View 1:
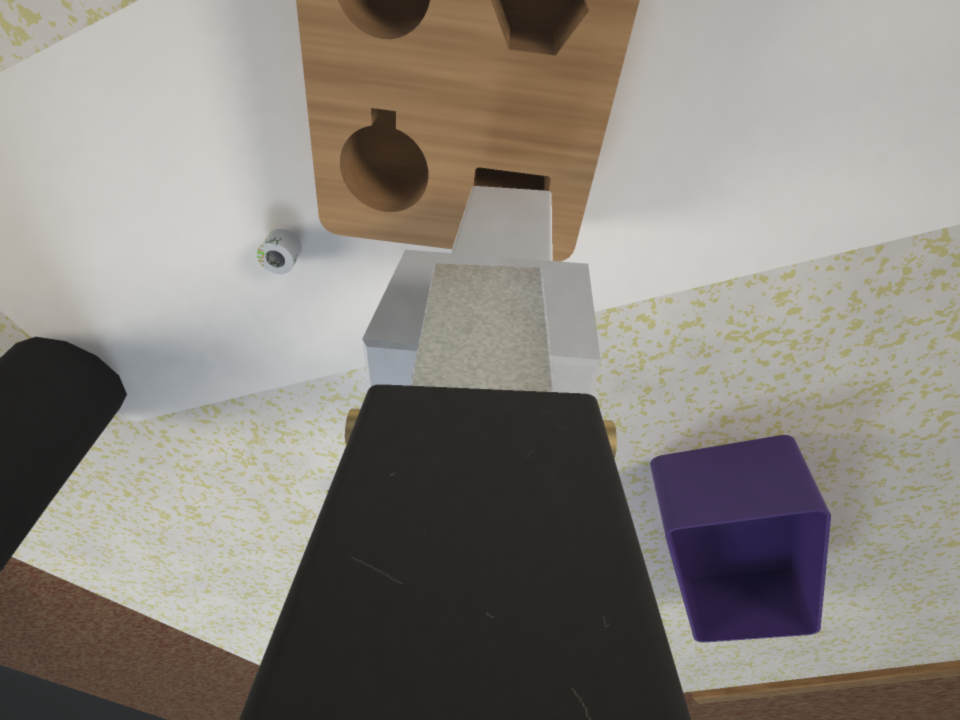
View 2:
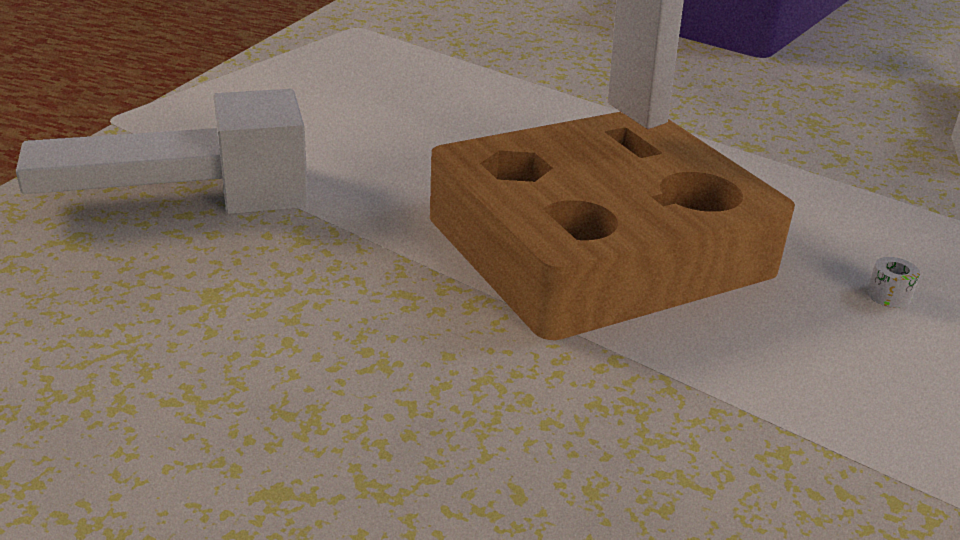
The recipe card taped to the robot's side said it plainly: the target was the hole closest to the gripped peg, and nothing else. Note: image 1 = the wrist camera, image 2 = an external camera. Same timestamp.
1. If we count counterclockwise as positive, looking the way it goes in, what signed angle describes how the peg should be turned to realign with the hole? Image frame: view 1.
-5°
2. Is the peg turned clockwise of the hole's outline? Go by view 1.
No.
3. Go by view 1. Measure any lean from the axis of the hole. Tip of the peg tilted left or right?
Right
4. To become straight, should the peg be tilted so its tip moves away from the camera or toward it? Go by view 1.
It should be tilted so its tip moves toward the camera.
